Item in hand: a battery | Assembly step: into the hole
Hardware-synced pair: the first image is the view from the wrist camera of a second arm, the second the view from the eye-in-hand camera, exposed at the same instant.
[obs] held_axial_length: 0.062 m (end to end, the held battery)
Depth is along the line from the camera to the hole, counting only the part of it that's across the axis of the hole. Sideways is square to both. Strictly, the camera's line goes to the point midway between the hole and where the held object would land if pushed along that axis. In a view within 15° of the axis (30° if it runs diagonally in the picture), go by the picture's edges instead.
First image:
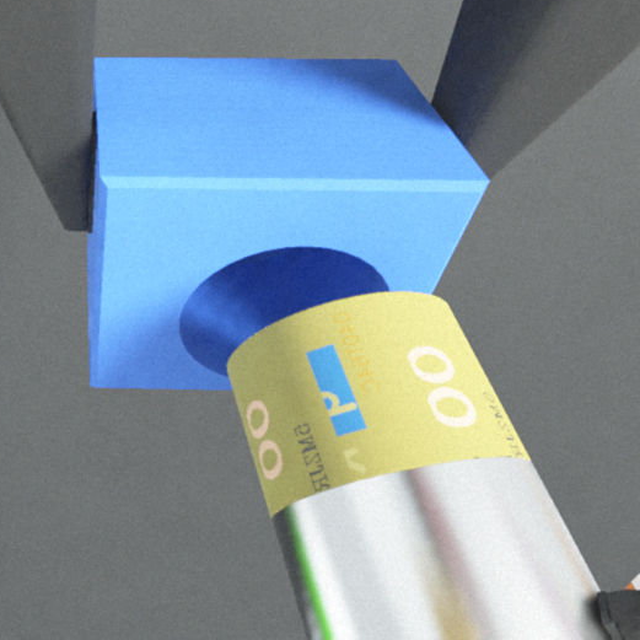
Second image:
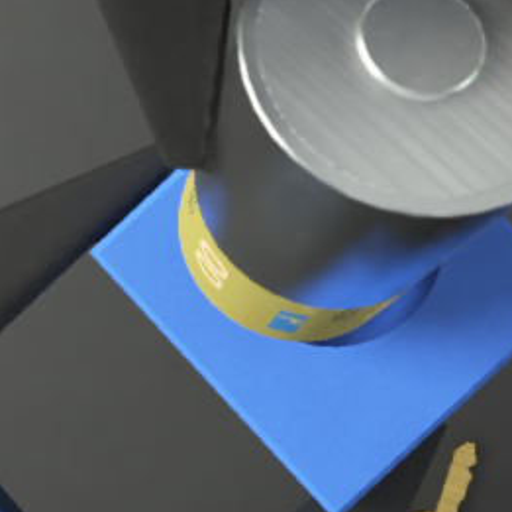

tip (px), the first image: (333, 343)
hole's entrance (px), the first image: (282, 320)
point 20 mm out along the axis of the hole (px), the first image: (316, 429)
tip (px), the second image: (291, 228)
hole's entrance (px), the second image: (328, 233)
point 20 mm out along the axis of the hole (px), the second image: (353, 233)
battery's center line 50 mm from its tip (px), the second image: (385, 91)
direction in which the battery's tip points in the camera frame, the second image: [0.03, 0.37, 0.93]
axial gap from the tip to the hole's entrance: 0.79 cm
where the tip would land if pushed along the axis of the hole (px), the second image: (285, 228)
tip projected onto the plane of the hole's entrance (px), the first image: (319, 303)

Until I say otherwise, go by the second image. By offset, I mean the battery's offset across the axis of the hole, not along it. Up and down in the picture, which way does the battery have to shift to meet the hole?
Down

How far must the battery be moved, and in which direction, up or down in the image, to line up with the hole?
0.8 mm down

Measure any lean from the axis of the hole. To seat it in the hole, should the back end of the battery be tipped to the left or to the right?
left

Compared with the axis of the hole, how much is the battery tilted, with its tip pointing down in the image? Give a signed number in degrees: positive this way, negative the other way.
16
